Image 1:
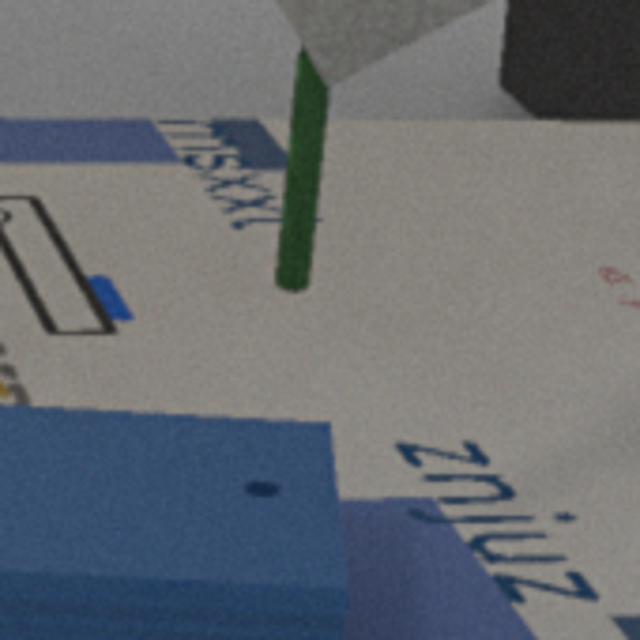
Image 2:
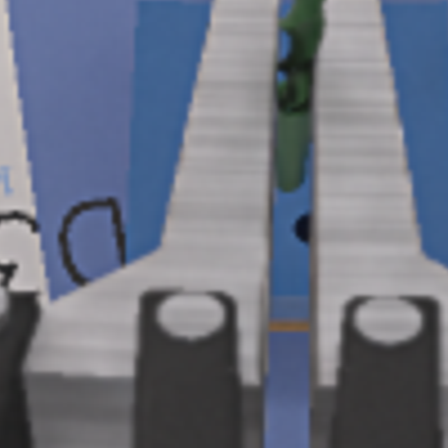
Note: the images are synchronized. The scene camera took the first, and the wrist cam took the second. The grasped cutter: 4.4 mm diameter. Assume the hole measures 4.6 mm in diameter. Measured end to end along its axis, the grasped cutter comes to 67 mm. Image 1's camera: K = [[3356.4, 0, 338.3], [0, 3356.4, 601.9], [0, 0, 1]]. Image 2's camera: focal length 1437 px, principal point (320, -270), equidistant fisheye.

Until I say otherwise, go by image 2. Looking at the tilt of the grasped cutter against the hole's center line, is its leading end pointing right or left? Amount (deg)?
Left, 1 deg
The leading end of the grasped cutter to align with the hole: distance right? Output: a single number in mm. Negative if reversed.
3.2
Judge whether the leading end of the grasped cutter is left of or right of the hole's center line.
Left
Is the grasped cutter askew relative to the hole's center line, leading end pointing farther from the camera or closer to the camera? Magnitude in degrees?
Farther, 1 deg
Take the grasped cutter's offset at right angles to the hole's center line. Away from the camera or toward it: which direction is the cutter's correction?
Away from the camera.
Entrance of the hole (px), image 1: (262, 489)
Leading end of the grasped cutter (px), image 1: (291, 287)
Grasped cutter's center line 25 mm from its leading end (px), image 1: (311, 92)
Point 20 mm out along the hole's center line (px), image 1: (274, 346)
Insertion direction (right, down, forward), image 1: [-0.08, 0.88, 0.47]
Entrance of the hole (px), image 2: (310, 228)
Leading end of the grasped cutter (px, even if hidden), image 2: (287, 176)
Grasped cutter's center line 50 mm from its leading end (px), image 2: (302, 21)
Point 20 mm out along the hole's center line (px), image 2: (312, 188)
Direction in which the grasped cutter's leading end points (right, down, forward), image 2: [-0.05, 0.56, 0.83]
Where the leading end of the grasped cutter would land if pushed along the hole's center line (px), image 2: (286, 237)
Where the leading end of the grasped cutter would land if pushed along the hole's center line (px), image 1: (273, 501)
